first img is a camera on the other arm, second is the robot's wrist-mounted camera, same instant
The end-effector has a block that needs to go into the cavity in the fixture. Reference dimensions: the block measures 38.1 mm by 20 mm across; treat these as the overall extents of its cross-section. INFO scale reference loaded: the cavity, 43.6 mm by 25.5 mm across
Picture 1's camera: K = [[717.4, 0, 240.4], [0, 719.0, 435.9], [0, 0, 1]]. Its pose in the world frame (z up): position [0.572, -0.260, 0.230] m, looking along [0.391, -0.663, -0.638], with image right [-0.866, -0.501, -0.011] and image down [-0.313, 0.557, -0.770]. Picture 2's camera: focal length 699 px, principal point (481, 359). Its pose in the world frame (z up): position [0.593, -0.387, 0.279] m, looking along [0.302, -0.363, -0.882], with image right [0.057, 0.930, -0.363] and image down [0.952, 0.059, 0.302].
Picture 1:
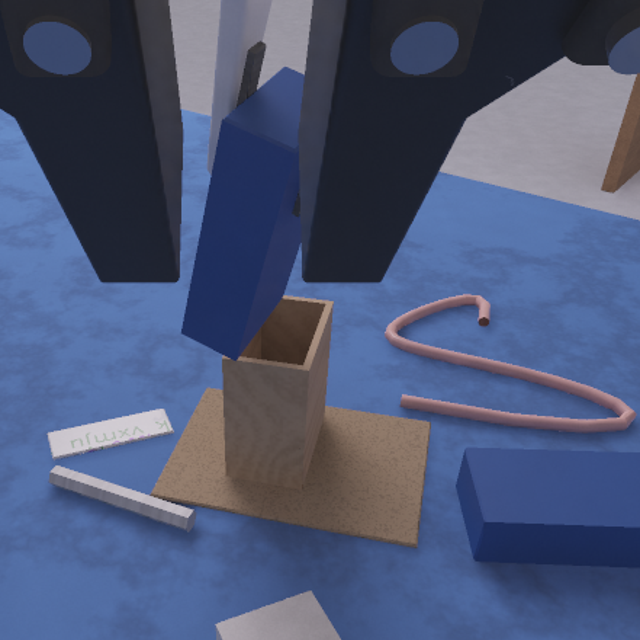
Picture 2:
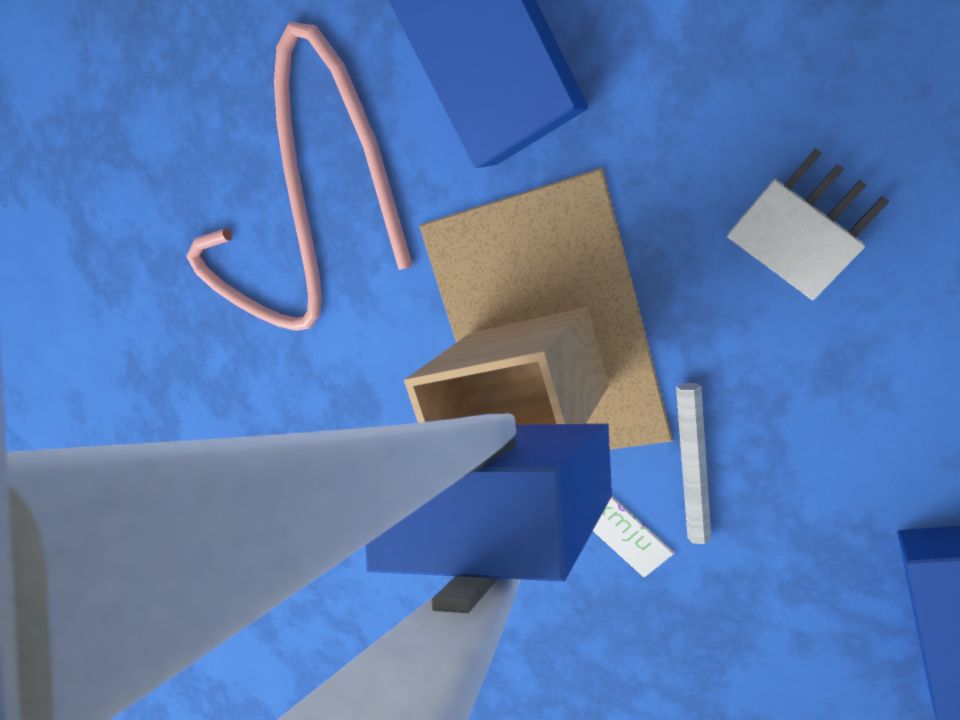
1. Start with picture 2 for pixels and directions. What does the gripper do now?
Swing the block's rear end 3 degrees to the left and 17 degrees toward the bottom of the picture, pivoting on its tip. Roll it 9 degrees anticlockwise, as seen from its rear end. Move the block 23.2 mm to the left and 4.9 mm toward the top of the picture. Then slide it straight in.

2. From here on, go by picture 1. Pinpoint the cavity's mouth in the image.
(280, 328)

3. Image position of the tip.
(233, 315)

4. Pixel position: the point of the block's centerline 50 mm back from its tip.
(268, 185)

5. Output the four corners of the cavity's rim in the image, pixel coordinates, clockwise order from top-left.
(261, 295), (325, 303), (303, 365), (231, 355)

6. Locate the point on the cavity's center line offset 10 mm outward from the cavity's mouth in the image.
(281, 303)

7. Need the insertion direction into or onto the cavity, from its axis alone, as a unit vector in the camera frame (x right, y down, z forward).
[0.01, 0.77, 0.64]

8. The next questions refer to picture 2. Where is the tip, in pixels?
(542, 459)

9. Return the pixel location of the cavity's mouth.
(484, 412)

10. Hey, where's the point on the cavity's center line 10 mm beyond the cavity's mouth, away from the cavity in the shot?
(472, 424)

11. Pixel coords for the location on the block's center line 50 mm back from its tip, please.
(493, 495)

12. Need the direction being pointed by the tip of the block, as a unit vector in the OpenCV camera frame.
[0.29, -0.02, 0.96]

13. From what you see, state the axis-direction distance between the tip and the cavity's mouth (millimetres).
14.9 mm

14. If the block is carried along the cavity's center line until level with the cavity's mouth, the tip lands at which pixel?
(556, 438)

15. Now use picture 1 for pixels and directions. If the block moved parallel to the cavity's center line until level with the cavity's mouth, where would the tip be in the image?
(234, 353)

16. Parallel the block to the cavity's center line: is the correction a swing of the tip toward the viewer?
yes

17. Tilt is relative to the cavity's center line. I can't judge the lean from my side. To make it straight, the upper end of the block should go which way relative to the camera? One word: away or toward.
away
